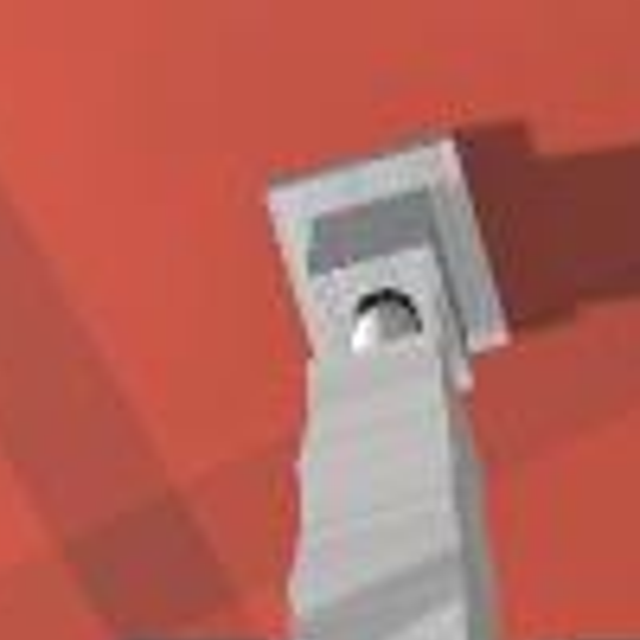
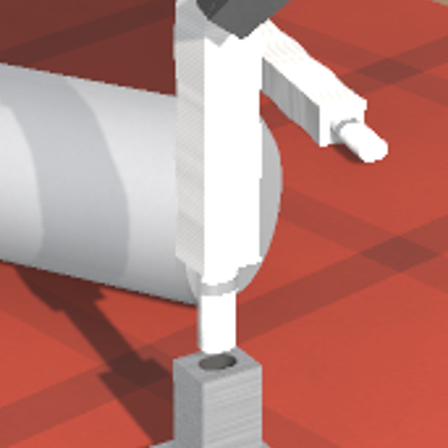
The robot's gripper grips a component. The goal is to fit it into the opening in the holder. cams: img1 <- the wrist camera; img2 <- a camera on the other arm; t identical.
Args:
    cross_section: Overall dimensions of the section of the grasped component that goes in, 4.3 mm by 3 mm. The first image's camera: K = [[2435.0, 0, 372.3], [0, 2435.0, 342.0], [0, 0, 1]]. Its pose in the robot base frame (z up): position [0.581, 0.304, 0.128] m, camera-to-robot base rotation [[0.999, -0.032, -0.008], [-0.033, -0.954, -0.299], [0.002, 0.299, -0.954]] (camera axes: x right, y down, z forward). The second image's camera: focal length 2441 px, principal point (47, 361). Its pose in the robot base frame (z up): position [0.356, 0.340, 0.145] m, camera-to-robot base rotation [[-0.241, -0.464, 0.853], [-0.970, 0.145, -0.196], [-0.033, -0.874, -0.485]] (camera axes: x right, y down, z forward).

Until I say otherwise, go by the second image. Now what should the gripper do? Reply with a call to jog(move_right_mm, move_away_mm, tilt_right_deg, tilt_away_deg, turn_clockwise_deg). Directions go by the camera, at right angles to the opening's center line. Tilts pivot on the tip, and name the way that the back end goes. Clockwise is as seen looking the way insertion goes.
jog(0.1, 0.0, 0, 0, 0)

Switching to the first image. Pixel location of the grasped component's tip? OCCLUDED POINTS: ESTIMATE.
(391, 345)

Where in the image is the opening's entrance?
(390, 333)

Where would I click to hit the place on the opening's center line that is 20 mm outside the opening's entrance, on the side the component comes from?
(395, 477)

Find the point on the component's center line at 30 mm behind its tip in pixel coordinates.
(401, 596)

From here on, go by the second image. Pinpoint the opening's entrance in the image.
(217, 362)

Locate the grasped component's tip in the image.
(217, 345)

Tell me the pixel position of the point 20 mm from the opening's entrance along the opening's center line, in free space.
(217, 198)

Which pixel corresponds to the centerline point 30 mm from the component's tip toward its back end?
(218, 92)

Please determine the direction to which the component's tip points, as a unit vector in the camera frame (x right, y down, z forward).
[0.03, 0.88, 0.48]

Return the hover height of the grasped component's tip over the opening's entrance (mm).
2.1 mm

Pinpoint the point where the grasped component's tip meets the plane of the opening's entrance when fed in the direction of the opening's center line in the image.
(217, 362)

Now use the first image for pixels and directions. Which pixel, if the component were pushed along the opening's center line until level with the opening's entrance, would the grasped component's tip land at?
(391, 331)
